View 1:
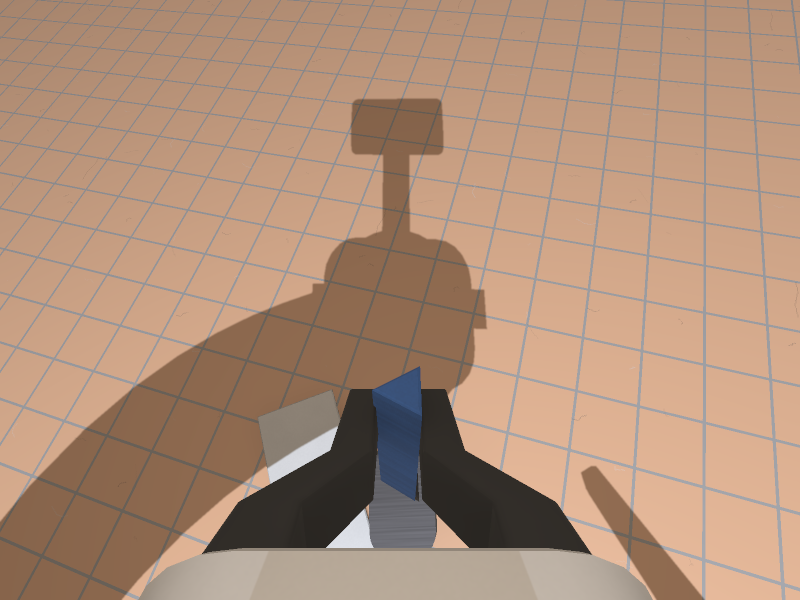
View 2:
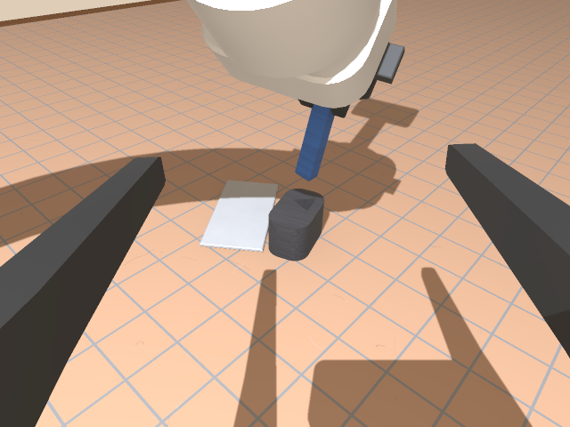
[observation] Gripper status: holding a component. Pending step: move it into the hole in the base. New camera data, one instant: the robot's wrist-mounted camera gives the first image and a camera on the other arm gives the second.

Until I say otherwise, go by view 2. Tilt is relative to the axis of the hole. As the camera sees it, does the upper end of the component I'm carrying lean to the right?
Yes

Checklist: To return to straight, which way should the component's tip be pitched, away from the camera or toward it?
The tip should be pitched 14° away from the camera.

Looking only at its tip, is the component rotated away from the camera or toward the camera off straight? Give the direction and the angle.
Toward the camera, 14°
